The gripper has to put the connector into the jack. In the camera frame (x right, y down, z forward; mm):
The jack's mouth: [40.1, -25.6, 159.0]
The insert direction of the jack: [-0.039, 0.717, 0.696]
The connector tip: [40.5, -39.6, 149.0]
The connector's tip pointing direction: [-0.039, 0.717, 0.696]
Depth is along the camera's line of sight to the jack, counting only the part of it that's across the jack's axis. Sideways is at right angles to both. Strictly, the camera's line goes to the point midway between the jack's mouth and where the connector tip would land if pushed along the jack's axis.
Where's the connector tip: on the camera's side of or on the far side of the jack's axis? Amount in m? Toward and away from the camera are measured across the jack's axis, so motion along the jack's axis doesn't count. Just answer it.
Far side, 0.002 m
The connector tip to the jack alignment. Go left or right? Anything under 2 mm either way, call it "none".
none
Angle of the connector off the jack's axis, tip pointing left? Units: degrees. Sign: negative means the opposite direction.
0.0
